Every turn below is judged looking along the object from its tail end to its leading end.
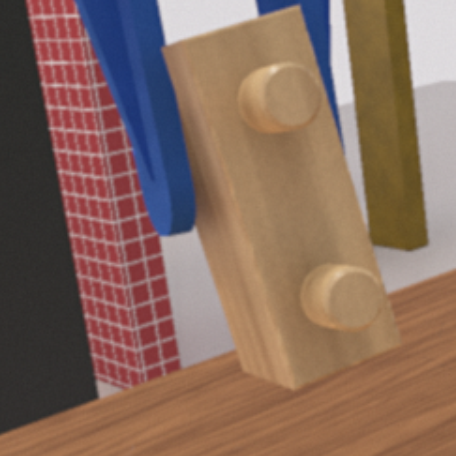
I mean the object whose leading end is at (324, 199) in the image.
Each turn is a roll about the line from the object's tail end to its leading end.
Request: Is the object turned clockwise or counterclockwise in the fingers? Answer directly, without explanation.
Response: Clockwise
